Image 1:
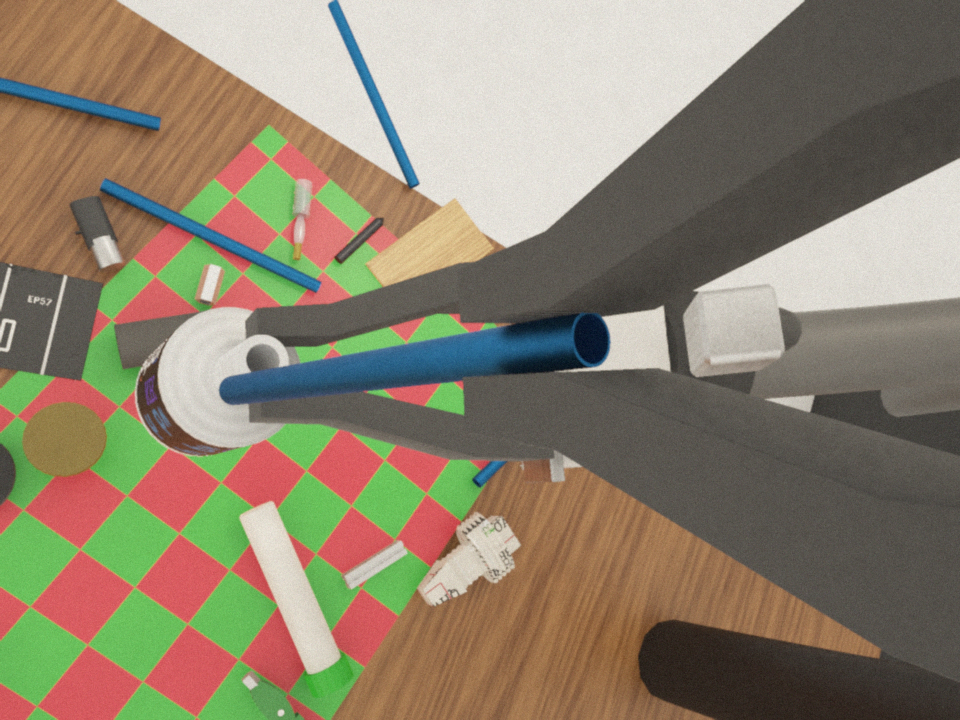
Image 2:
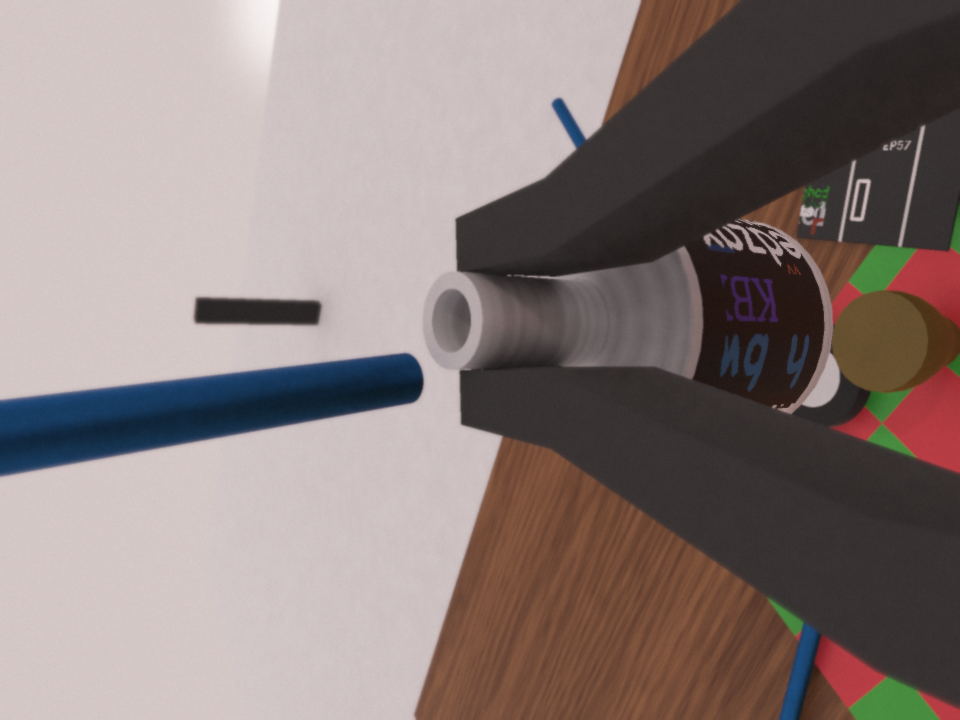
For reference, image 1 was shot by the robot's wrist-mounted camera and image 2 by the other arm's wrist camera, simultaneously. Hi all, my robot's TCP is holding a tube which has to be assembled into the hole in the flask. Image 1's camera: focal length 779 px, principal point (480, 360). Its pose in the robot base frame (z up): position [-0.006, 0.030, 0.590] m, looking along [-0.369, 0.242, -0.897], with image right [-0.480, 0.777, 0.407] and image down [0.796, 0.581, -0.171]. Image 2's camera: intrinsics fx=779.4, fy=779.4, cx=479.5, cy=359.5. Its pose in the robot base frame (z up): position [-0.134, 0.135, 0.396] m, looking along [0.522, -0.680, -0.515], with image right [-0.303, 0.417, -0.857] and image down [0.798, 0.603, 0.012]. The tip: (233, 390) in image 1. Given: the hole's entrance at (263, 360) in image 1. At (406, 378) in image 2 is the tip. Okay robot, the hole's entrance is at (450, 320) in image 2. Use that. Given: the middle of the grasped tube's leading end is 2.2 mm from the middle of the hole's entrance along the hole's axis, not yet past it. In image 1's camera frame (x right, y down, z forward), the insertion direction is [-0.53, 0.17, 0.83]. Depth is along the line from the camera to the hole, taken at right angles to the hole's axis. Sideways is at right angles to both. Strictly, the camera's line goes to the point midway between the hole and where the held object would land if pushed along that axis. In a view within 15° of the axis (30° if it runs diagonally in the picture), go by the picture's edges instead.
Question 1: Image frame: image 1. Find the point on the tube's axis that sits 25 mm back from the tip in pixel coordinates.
(266, 385)

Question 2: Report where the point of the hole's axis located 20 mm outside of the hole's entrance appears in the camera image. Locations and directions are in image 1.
(282, 349)

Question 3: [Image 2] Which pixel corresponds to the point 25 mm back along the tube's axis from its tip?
(288, 395)

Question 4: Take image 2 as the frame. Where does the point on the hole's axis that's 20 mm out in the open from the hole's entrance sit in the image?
(350, 318)

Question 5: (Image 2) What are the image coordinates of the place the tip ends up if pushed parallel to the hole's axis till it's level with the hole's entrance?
(416, 377)

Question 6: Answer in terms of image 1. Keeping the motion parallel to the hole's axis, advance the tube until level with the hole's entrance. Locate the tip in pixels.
(231, 391)

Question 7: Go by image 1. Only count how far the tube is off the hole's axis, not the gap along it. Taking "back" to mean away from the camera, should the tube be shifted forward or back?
back

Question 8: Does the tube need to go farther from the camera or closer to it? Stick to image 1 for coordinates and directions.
Farther from the camera, by 14 mm.

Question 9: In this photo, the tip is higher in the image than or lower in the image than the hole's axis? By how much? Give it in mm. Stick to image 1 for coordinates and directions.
4 mm lower

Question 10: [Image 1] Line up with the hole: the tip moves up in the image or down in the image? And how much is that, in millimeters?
4 mm up

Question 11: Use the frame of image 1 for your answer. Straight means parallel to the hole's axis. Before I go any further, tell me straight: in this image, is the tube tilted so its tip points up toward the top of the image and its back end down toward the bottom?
Yes

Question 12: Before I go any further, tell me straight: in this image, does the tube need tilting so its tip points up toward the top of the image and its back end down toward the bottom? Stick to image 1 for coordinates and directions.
No

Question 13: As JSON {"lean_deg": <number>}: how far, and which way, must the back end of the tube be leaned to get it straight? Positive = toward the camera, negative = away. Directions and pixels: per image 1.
{"lean_deg": 3}

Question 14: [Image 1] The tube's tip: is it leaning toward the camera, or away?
toward

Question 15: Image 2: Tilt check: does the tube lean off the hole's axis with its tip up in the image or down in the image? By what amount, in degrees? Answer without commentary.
5° up

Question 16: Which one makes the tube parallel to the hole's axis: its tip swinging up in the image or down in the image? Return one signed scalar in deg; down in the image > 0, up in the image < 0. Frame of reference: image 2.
5
